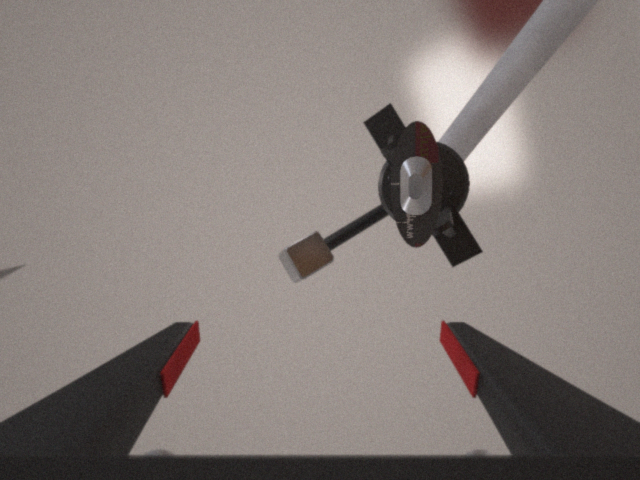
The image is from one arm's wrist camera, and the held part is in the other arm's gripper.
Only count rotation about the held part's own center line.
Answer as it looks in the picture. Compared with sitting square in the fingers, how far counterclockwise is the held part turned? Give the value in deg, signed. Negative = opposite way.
-31

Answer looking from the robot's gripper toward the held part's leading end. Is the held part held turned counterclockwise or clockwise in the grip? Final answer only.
counterclockwise
